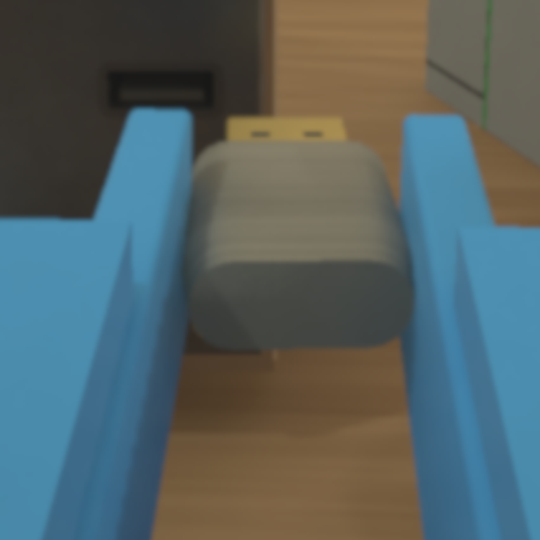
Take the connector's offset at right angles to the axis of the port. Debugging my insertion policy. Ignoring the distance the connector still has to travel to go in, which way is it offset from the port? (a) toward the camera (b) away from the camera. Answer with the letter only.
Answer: a
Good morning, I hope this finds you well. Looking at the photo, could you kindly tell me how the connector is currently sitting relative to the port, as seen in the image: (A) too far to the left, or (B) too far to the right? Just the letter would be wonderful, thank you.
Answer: B
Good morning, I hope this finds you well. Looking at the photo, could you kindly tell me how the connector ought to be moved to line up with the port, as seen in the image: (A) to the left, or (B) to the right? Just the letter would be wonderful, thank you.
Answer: A
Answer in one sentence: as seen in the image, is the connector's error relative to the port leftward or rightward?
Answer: Its error is rightward.
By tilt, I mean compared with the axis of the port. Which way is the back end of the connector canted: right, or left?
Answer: It's canted right.
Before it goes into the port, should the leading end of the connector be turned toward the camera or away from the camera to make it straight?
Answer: toward
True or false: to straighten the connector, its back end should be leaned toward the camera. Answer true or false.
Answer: false
